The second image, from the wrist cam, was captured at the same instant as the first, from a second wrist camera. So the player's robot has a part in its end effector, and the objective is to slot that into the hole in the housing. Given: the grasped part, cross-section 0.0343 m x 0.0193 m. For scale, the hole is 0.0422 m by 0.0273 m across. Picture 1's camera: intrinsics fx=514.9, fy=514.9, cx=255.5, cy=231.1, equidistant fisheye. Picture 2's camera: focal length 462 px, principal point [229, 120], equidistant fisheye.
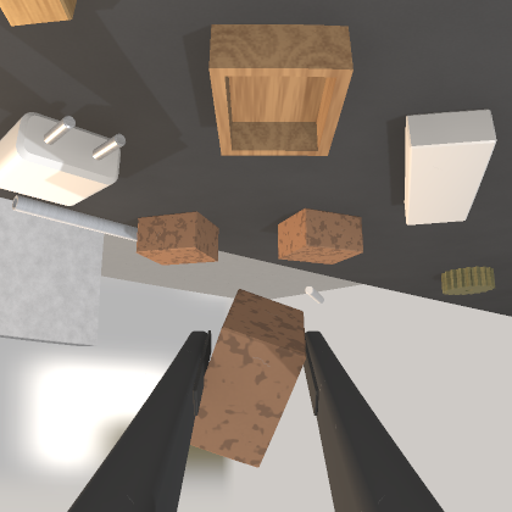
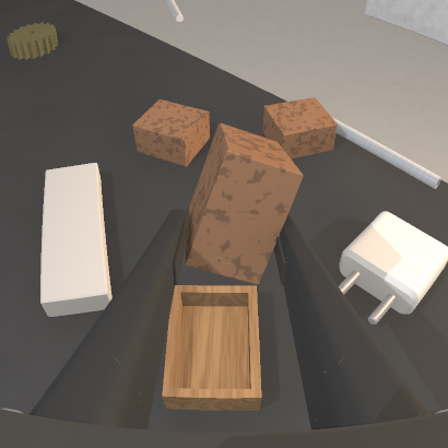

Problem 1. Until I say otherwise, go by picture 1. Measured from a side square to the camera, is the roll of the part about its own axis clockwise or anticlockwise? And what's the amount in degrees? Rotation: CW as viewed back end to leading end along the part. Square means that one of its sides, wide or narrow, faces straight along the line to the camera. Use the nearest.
Clockwise, 3 degrees
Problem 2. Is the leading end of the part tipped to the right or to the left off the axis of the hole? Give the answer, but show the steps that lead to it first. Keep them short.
Leading end at [268, 318]
30 mm back along its center line: [230, 417]
If it were straight, that would be at [268, 440]
The difference has a component of 41.1 px to the left
At about 3.97 px/mm, that's 41.1 / 3.97 = 10.4 mm
Its back end leans asin(10.4 / 30) = 20° that way, so its leading end points to the right
So: Right
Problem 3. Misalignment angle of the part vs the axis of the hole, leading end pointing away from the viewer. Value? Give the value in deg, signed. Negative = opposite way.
-25
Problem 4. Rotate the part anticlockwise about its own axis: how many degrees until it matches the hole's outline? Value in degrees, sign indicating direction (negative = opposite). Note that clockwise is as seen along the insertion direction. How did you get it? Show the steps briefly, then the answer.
Across its leading end, its midline runs from [233, 305] to [303, 330]
Matched to the hole, that would run from [233, 305] to [303, 330]
So it's rolled about 0°
So: 0
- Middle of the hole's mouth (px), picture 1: [277, 118]
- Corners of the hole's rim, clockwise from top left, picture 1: [224, 76], [336, 77], [318, 151], [231, 150]
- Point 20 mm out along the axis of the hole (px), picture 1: [278, 184]
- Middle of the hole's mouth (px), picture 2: [213, 338]
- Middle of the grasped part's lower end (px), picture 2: [218, 246]
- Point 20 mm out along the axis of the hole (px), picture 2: [211, 311]
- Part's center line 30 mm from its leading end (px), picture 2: [254, 149]
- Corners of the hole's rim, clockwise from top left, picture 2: [180, 292], [248, 292], [251, 388], [172, 387]
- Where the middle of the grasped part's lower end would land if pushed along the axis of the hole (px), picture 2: [221, 338]
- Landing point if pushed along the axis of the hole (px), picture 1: [267, 118]
